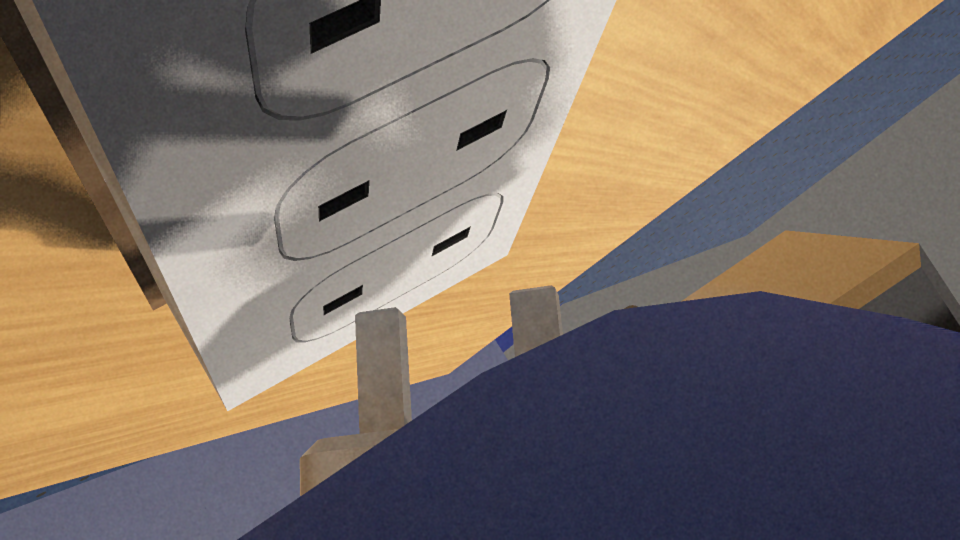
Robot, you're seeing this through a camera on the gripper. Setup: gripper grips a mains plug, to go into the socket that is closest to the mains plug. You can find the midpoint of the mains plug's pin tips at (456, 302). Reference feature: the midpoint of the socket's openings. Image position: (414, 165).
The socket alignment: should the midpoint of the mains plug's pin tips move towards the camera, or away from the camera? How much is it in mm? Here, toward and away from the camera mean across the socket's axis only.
6.9 mm towards
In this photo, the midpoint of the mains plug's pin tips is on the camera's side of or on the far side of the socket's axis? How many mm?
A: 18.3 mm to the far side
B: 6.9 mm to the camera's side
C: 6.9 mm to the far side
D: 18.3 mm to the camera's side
C
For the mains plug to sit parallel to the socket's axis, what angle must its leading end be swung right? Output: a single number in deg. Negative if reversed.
-27
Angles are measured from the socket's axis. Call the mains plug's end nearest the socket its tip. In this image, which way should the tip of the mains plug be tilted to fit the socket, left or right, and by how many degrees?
Left, 27 degrees
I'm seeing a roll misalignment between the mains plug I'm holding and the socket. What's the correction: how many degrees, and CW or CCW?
19° CW
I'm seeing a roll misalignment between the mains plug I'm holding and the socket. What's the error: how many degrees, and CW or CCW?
19° CCW
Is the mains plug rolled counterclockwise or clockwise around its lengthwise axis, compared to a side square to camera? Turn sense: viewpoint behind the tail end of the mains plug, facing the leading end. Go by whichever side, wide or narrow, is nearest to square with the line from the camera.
counterclockwise
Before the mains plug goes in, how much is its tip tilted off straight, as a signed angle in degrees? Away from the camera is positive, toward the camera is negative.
+9°
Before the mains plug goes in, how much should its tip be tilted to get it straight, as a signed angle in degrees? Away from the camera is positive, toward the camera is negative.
-9°
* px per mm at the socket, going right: 7.3
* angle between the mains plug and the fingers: 66 degrees
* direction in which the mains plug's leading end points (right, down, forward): [-0.08, -0.94, 0.34]
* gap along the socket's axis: 17.9 mm
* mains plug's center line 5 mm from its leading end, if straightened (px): (475, 331)
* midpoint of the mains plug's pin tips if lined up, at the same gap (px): (483, 271)
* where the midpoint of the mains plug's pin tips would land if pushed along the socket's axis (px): (390, 199)
